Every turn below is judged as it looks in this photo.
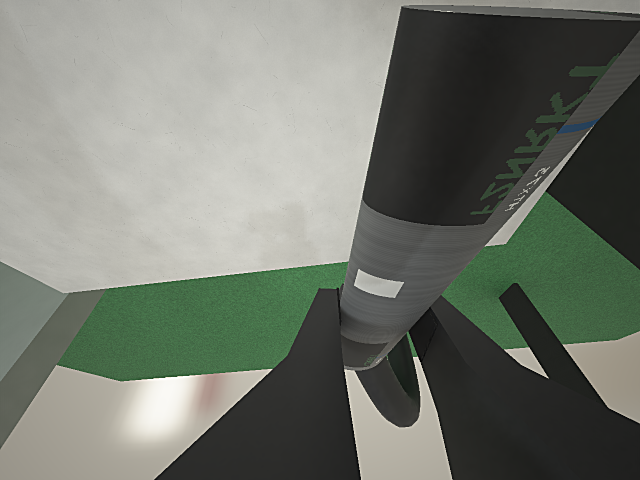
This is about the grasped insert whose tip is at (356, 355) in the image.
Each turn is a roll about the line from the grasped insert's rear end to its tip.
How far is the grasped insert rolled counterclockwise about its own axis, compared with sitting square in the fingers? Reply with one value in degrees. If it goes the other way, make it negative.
+4.3
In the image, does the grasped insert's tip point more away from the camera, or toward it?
away
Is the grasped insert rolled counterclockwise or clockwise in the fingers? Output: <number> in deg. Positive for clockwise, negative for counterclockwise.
-4.3
